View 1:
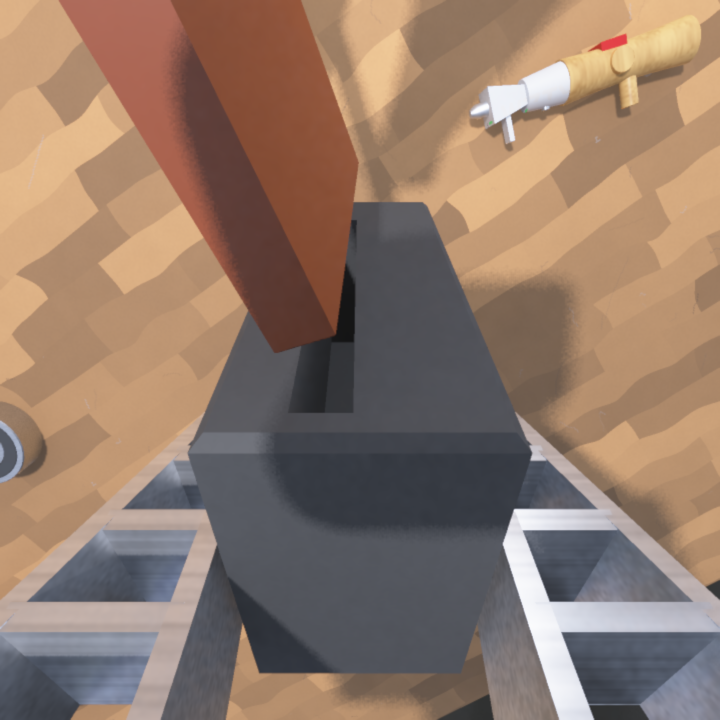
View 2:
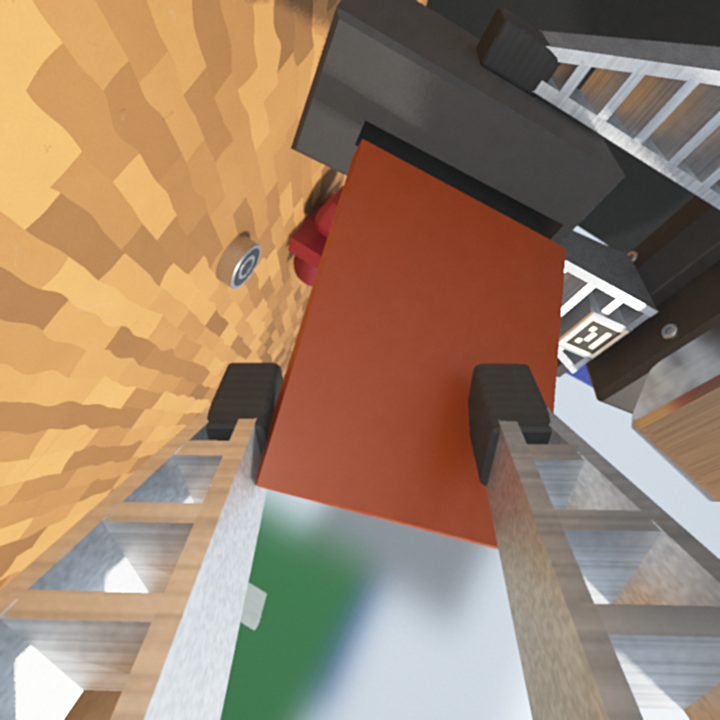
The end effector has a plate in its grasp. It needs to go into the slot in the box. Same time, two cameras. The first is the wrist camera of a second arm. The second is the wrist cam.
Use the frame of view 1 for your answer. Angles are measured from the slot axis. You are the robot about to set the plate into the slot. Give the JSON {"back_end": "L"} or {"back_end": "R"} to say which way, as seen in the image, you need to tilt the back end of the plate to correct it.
{"back_end": "R"}
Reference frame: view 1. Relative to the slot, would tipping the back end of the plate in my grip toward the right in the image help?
Yes
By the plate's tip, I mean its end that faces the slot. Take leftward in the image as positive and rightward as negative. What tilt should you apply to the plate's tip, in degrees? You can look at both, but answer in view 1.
21°
